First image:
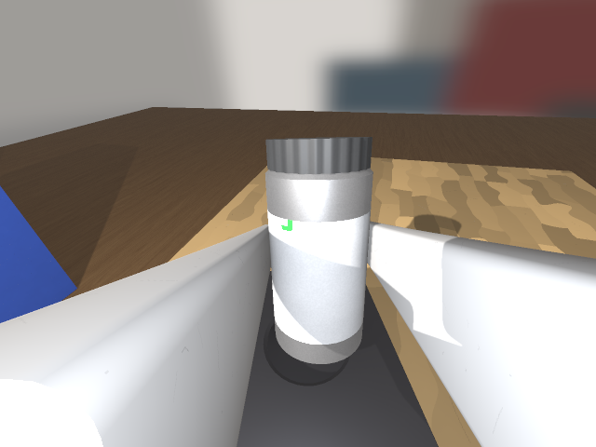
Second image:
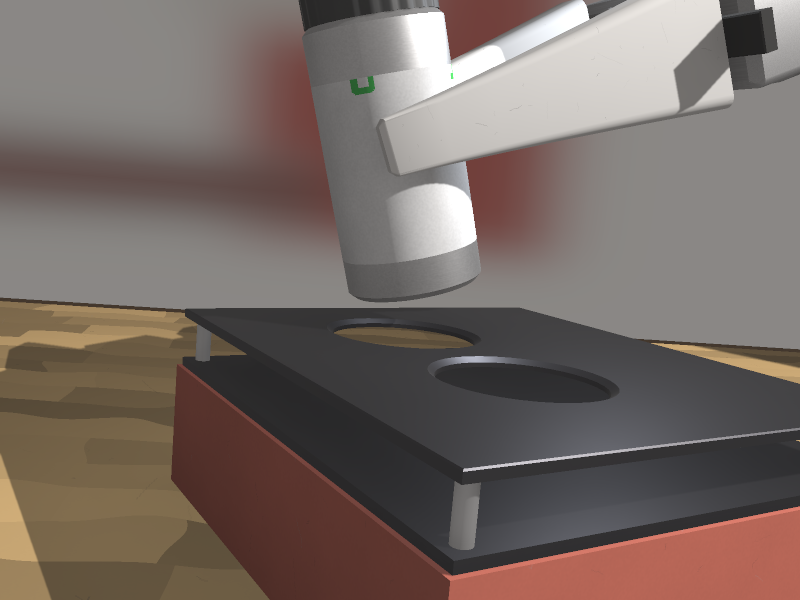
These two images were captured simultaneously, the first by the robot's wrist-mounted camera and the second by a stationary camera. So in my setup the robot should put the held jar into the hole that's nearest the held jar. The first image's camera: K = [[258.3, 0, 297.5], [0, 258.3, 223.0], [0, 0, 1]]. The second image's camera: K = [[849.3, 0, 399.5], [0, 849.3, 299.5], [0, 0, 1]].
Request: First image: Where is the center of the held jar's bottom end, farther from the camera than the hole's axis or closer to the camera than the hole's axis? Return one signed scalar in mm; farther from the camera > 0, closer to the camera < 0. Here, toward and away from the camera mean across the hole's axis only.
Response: -5.3
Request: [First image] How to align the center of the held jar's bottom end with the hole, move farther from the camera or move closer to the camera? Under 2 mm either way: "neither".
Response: farther
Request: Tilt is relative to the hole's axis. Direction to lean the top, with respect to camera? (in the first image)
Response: Toward the camera.
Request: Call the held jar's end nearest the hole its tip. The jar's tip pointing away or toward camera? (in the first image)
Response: toward
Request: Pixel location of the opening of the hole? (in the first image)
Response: (307, 338)
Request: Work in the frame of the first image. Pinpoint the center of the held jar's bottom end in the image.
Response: (318, 331)
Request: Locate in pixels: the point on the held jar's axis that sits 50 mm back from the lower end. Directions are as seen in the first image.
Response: (318, 248)
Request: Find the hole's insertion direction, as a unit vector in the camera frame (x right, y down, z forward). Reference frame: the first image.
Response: [0.03, 0.83, 0.56]
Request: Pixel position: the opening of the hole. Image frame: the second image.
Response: (404, 332)
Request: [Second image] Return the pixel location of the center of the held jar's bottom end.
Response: (415, 284)
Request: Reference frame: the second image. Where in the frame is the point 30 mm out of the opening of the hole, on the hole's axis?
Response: (411, 244)
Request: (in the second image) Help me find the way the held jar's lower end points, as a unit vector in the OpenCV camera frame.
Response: [0.16, 0.96, 0.24]
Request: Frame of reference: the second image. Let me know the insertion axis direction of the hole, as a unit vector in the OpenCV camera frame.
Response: [-0.09, 0.99, 0.14]
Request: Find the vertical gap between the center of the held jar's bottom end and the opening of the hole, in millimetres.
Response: 15.6 mm
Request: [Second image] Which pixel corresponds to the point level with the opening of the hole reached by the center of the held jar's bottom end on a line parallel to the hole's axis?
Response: (411, 328)
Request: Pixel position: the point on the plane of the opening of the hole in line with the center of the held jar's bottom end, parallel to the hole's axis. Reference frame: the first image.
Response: (317, 347)
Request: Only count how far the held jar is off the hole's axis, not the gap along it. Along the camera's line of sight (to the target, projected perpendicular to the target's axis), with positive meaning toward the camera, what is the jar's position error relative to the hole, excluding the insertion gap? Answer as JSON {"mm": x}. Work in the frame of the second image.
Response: {"mm": -7.8}
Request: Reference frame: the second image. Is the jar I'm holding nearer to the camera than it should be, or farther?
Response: It's farther than it should be.
